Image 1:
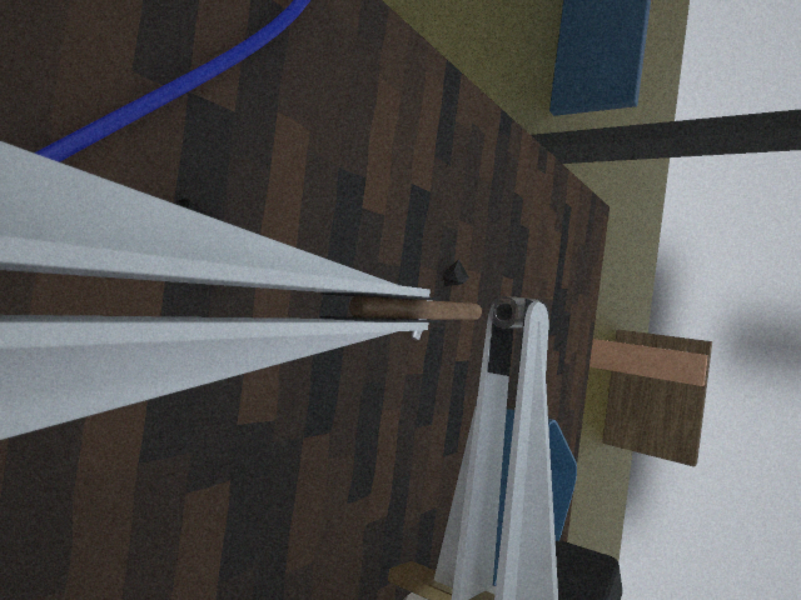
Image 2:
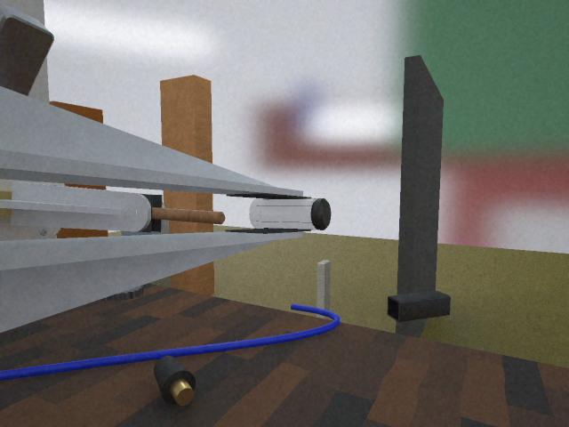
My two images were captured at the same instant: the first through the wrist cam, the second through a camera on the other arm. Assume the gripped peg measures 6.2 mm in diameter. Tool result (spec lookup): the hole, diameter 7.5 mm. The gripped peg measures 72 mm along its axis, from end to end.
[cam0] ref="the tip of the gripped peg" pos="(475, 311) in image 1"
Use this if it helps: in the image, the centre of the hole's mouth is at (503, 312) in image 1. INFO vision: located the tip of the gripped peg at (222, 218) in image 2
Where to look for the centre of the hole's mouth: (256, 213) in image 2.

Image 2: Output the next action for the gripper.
Tilt the gripped peg's rear end 3 degrees toward the bottom of the picture, pivoting on its tip. Shift the gripped peg 2 mm toward the top of the picture. Then slide it straight in.
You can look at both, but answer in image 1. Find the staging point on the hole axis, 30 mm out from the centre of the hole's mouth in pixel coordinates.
(466, 311)
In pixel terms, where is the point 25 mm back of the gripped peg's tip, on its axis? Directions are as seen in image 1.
(442, 310)
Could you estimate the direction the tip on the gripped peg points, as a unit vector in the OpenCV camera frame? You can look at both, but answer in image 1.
[0.58, 0.04, 0.81]
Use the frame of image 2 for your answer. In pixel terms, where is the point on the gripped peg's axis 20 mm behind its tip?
(190, 215)
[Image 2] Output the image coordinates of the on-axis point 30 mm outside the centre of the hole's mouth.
(204, 212)
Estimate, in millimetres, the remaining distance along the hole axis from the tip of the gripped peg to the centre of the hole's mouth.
19 mm
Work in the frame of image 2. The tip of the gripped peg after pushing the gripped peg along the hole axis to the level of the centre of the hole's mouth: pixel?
(256, 218)
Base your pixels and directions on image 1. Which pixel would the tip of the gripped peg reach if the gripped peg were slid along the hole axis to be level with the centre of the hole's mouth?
(498, 312)
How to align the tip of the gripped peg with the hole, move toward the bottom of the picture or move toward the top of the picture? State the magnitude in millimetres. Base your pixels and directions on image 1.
0 mm
